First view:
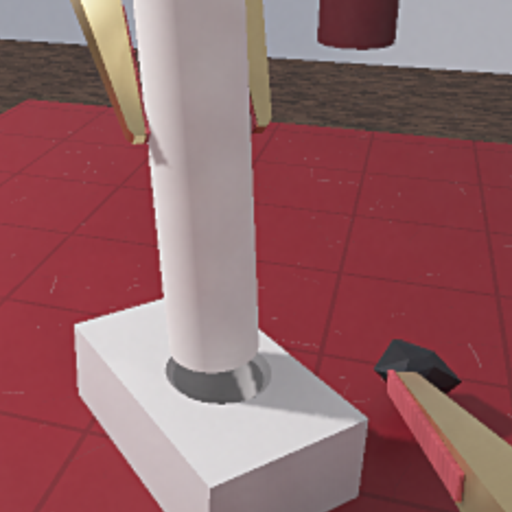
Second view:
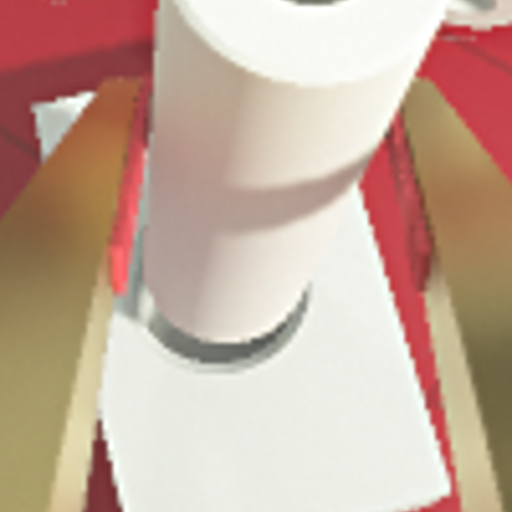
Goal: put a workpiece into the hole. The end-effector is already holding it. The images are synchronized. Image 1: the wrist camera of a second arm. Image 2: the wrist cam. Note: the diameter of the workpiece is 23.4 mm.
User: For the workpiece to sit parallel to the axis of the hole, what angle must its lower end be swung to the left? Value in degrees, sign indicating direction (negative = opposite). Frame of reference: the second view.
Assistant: -5
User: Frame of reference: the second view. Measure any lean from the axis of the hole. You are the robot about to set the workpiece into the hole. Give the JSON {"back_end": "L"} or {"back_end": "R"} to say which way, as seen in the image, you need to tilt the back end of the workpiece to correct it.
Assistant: {"back_end": "L"}
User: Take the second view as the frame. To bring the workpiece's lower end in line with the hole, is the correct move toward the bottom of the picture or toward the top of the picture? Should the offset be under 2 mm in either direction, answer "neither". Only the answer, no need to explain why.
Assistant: neither
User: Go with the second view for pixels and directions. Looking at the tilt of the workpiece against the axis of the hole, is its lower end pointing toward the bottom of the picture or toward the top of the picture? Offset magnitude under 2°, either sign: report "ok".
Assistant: ok
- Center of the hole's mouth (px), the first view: [218, 370]
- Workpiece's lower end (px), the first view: [214, 344]
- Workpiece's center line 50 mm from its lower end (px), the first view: [201, 167]
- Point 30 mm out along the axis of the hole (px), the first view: [221, 271]
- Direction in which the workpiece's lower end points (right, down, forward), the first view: [0.08, 0.90, 0.44]
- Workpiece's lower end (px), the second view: [225, 264]
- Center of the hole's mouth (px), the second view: [215, 282]
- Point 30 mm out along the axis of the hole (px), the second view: [209, 227]
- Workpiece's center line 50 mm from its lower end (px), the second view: [257, 146]
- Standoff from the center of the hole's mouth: 8.9 mm
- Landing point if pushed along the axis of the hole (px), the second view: [226, 278]
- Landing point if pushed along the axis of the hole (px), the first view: [213, 372]
